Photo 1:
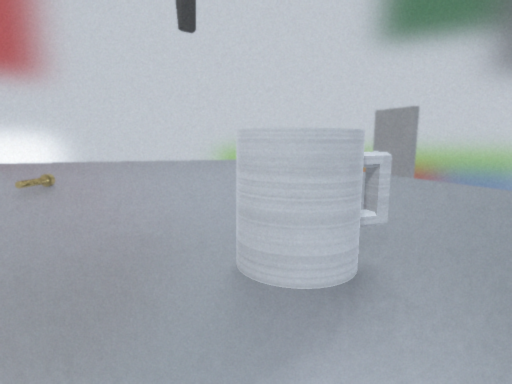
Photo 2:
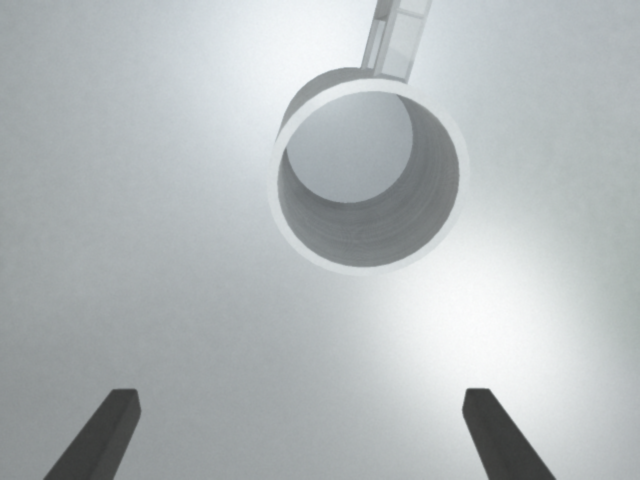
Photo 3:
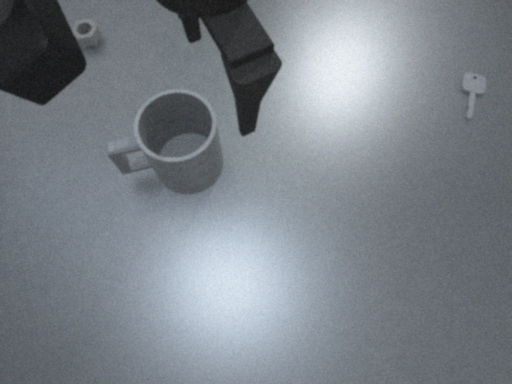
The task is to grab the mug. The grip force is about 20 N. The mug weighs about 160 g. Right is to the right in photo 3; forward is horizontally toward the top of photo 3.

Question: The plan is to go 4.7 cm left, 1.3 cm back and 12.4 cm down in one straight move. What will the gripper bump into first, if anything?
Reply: The mug
